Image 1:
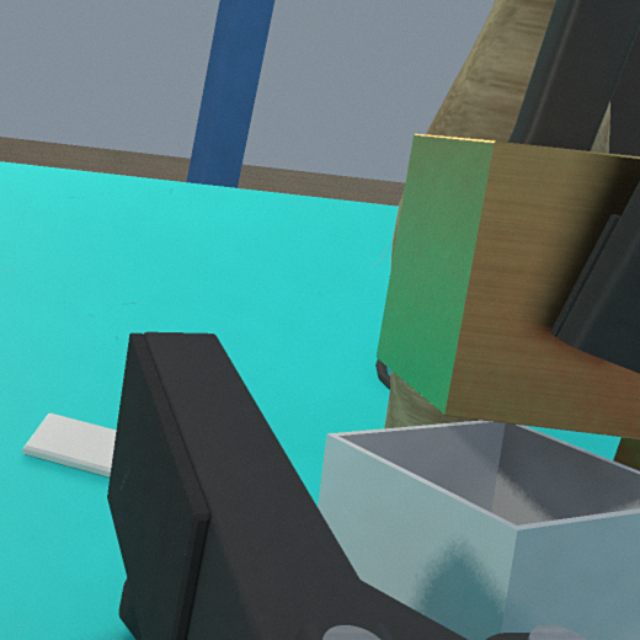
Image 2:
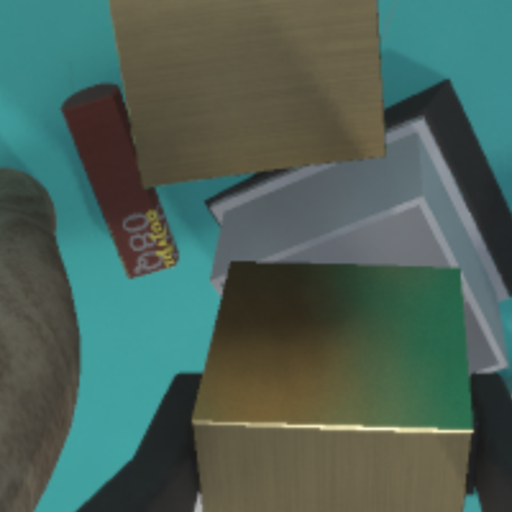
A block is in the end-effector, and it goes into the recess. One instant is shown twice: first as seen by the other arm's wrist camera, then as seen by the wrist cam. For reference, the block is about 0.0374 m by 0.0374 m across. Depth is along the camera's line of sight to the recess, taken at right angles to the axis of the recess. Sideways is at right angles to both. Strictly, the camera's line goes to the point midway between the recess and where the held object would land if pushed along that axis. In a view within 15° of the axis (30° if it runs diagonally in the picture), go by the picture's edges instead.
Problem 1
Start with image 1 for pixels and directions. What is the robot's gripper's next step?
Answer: Swing the block's back end 2 degrees towards the camera, pivoting on its leading end. Roll it 26 degrees counterclockwise, as seen from its back end. Move the block 3.7 mm towards the camera. Then guide it straight in.
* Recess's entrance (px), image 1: [510, 465]
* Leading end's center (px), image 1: [522, 397]
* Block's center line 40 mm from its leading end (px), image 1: [569, 152]
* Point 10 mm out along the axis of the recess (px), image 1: [519, 406]
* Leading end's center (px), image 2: [344, 354]
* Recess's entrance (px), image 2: [363, 324]
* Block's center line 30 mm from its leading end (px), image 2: [335, 475]
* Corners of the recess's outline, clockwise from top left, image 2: [219, 283], [419, 204], [499, 363], [317, 425]
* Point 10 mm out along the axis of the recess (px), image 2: [363, 359]
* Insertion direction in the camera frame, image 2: [0.02, -0.69, 0.73]
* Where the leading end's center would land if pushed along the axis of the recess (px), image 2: [345, 317]
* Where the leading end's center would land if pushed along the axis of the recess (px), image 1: [512, 459]
